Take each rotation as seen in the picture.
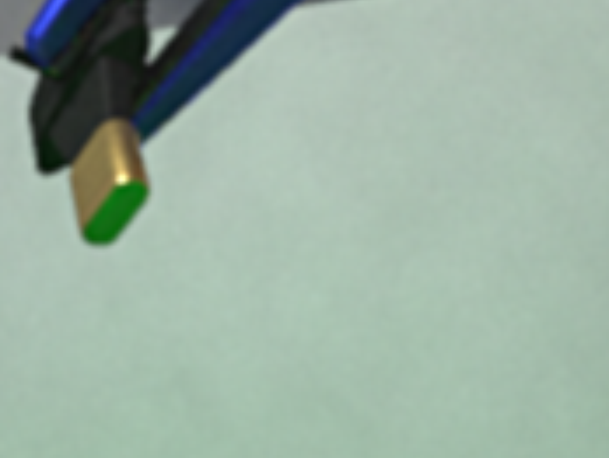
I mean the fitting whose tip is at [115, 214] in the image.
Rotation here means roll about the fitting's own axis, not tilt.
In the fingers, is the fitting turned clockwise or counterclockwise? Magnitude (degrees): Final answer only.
26° counterclockwise

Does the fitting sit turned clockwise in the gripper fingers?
no
